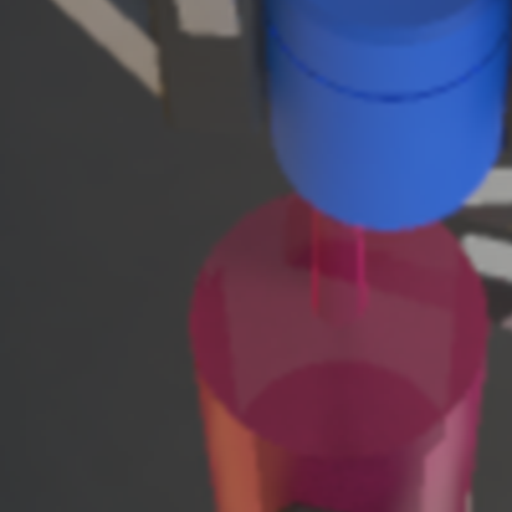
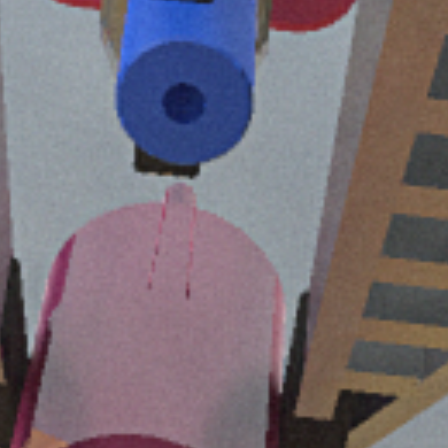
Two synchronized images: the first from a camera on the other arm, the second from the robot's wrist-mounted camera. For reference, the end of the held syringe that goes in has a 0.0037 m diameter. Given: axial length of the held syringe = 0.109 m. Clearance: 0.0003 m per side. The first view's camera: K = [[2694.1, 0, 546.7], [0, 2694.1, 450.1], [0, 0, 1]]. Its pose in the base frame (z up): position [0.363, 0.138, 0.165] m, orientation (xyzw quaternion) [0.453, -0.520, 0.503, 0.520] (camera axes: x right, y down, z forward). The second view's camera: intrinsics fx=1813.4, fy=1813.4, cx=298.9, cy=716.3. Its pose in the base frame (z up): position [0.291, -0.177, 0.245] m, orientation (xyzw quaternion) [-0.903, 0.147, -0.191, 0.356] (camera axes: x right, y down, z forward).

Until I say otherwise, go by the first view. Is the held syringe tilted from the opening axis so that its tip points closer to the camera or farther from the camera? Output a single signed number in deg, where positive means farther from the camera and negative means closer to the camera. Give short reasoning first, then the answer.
Tip at (337, 201)
50 mm back along its center line: (342, 469)
If it were straight, that would be at (342, 455)
The difference has a component of 13.4 px closer to the camera
At about 11.59 px/mm, that's 13.4 / 11.59 = 1.2 mm
Its tail end leans asin(1.2 / 50) = 1° that way, so its tip points farther from the camera
Answer: 1
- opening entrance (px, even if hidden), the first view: (386, 127)
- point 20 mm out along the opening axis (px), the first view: (383, 259)
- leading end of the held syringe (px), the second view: (180, 196)
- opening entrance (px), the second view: (184, 103)
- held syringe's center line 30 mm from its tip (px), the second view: (156, 383)
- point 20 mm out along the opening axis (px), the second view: (174, 211)
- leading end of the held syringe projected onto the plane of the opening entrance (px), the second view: (186, 133)
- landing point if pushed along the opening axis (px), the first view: (335, 116)
